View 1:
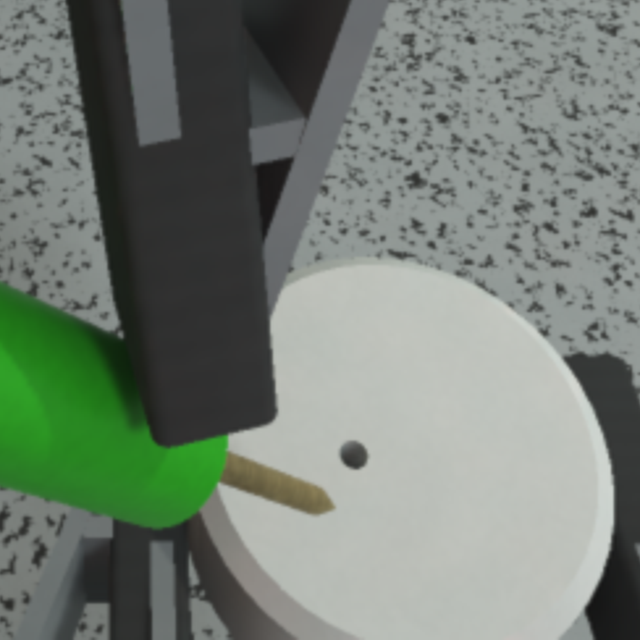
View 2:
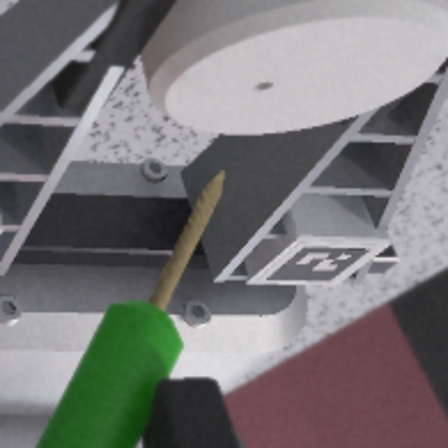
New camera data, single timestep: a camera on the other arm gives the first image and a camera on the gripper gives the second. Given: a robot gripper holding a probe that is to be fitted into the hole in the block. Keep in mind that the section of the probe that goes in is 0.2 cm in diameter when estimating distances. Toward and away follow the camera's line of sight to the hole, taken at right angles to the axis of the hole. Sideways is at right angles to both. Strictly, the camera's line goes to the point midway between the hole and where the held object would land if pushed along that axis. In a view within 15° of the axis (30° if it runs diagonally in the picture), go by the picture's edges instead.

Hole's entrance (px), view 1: (353, 454)
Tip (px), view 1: (333, 507)
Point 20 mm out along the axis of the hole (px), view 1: (394, 346)
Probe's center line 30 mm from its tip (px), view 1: (89, 417)
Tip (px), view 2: (223, 170)
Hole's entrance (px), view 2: (263, 86)
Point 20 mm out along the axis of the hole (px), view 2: (306, 245)
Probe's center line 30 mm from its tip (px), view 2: (117, 382)
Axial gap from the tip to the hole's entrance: 8 mm
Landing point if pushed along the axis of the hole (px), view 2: (208, 108)
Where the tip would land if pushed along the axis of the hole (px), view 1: (320, 544)
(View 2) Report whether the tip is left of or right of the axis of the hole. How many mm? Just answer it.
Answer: Left, 7 mm
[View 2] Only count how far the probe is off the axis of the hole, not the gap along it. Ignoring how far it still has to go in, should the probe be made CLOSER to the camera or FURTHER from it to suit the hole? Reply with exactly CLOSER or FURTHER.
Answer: CLOSER
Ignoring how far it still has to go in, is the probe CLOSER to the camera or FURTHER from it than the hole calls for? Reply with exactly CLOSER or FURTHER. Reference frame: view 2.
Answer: FURTHER
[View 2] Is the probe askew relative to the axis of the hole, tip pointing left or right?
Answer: Right
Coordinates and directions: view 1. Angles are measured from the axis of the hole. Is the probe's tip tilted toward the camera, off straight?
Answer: No.
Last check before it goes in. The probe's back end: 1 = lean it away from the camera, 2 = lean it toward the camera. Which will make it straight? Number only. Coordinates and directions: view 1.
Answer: 1
